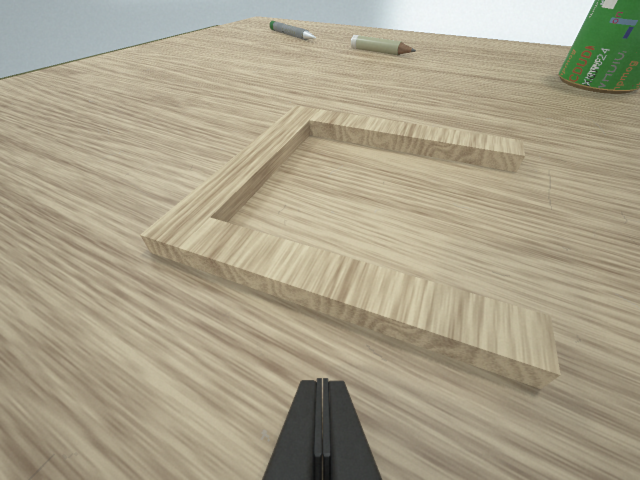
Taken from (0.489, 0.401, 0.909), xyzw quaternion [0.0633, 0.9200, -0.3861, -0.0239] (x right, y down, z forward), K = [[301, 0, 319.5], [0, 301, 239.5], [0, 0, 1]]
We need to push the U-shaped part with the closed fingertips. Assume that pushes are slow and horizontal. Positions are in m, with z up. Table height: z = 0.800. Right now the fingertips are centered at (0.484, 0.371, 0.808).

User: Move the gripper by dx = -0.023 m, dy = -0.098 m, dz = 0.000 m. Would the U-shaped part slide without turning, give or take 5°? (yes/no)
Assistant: yes
